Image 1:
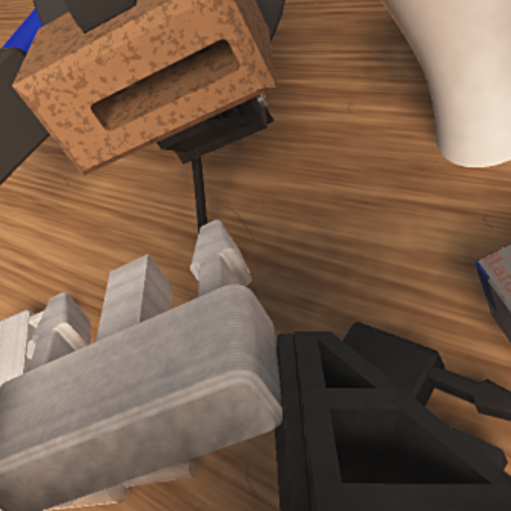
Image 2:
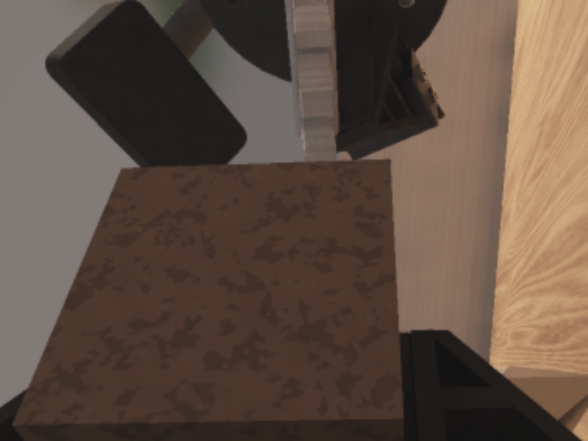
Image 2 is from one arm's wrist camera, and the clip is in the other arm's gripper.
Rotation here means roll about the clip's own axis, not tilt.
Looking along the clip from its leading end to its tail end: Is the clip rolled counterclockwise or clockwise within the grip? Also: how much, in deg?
Clockwise, 28°
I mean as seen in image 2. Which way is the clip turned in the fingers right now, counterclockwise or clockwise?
Clockwise
